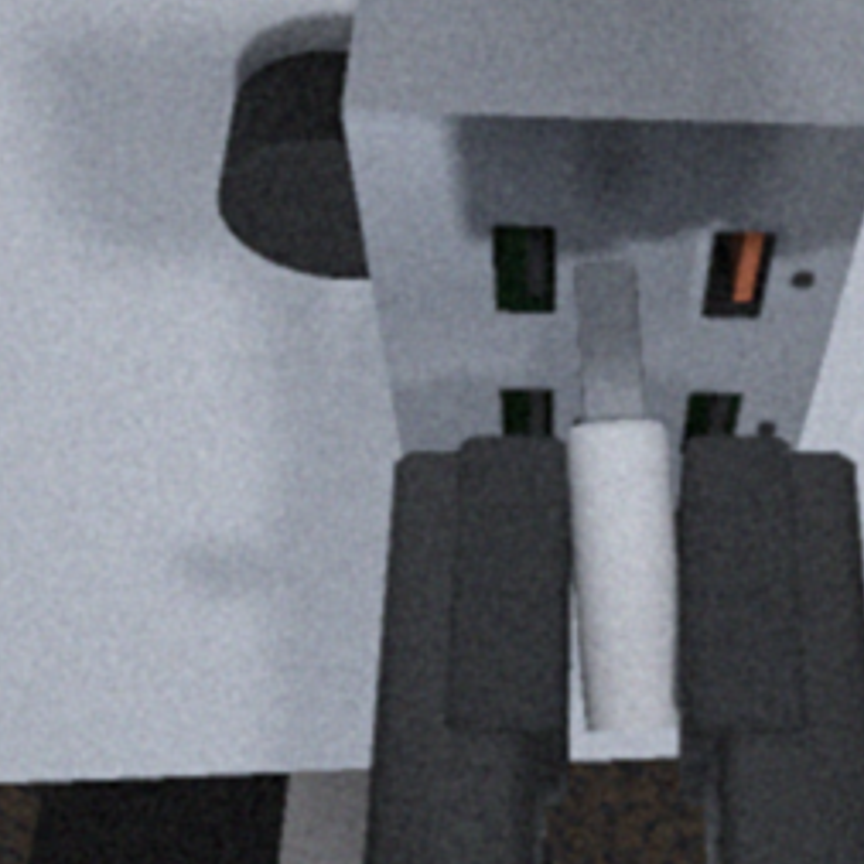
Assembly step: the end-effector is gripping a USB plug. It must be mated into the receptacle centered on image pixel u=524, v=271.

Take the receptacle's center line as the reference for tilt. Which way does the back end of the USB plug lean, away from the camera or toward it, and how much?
Away from the camera, 19 degrees.

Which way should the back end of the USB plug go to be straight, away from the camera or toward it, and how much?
Toward the camera, 19 degrees.

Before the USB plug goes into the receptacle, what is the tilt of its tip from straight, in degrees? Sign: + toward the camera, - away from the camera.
+19°

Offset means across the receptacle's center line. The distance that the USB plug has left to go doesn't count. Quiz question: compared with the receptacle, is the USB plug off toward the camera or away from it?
Toward it

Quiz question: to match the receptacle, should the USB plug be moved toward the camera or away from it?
Away from it

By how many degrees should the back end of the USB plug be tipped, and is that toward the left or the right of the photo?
5°, toward the left.

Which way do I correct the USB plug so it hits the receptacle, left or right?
left
